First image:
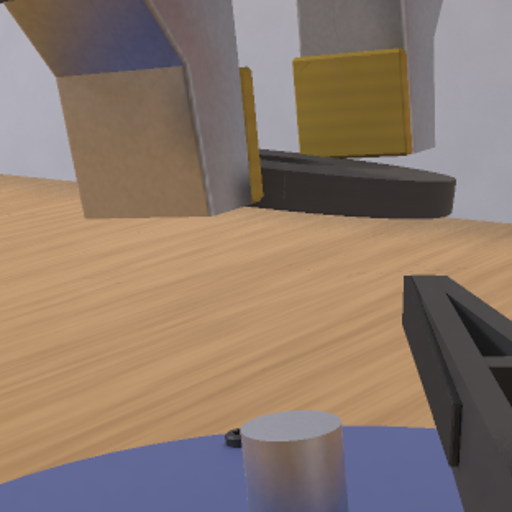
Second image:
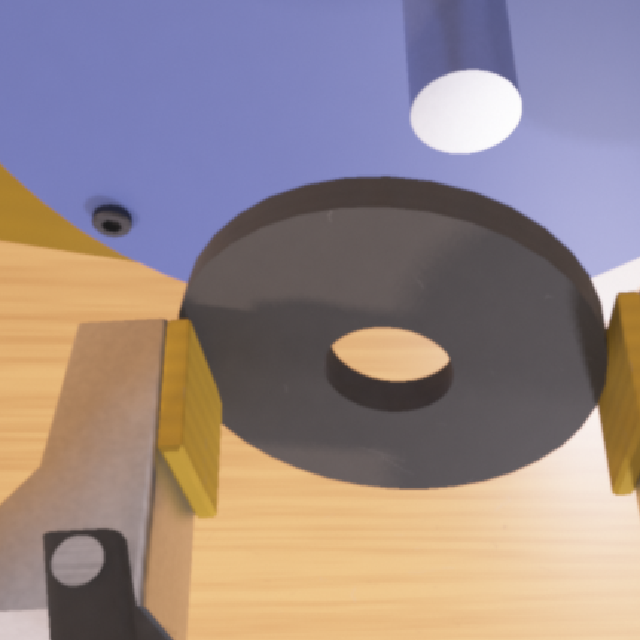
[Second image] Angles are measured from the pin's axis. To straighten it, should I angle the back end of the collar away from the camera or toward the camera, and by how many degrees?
Away from the camera, 9 degrees
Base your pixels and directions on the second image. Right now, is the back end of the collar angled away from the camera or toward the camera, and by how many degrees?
Toward the camera, 9 degrees
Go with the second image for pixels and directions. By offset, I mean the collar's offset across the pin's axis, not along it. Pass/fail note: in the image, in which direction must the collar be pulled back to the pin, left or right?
Right
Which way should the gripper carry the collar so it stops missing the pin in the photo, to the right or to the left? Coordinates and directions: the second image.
It should carry it to the right.
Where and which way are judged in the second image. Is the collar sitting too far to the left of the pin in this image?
Yes
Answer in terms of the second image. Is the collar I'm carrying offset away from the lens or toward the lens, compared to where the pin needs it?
It's offset away from the lens.
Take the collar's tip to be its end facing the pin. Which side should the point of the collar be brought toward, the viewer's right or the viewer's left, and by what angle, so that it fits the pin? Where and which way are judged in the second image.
The viewer's left, 7°
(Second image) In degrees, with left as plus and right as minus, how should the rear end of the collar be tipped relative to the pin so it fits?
-7°
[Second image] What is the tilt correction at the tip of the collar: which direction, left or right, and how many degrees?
Left, 7°
